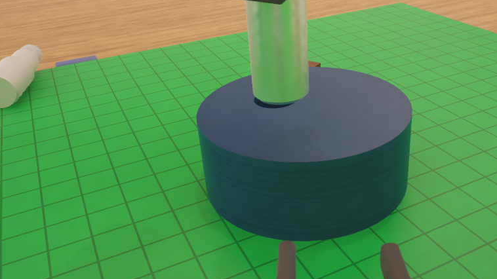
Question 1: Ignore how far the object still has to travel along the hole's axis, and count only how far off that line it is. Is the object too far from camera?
No
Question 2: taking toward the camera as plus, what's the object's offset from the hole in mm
+58.6 mm
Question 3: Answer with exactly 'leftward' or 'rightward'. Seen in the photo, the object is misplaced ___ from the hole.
rightward
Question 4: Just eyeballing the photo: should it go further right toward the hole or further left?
It should go further left.
